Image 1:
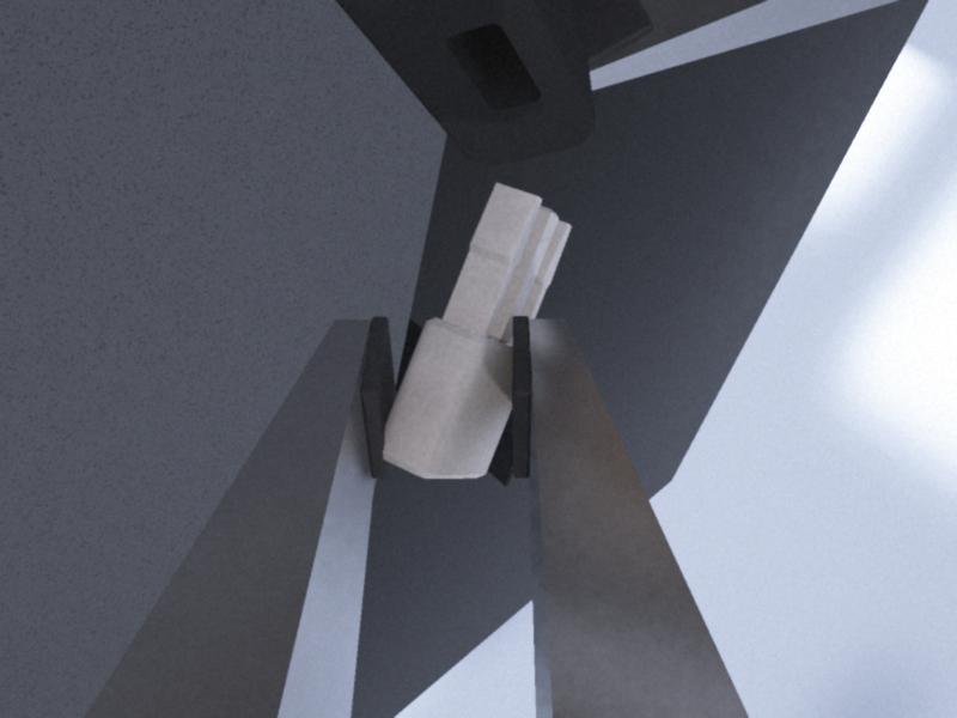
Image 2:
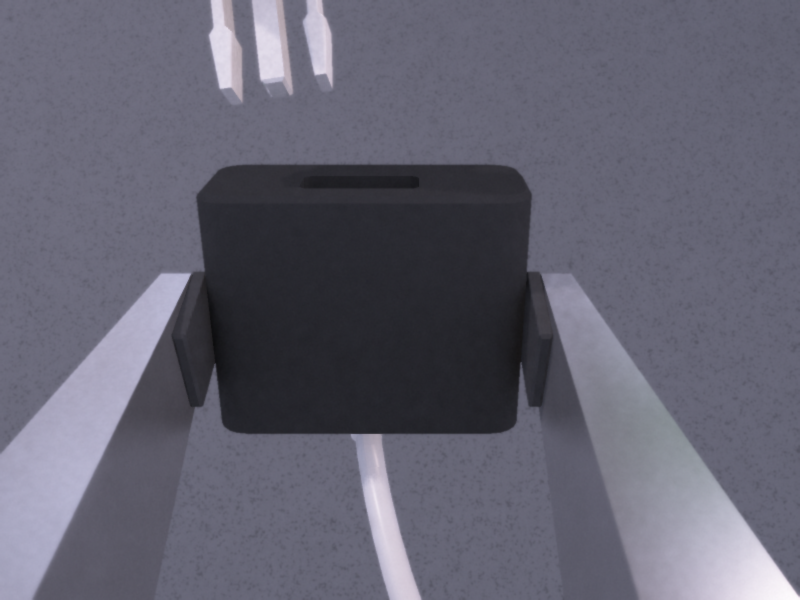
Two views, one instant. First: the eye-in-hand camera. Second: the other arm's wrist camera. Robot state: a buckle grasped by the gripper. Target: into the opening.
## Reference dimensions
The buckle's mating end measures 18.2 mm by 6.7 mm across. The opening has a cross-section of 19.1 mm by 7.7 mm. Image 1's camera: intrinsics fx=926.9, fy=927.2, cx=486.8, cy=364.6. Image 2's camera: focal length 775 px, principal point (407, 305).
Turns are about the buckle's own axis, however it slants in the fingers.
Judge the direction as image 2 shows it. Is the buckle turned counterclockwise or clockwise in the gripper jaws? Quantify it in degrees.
Clockwise, 22°

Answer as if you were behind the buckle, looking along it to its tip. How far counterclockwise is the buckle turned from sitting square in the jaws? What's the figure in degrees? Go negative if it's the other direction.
22

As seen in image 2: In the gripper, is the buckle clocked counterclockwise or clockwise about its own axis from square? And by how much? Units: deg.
Clockwise, 22°

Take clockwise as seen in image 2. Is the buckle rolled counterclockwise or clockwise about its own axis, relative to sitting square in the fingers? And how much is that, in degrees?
Clockwise, 22°
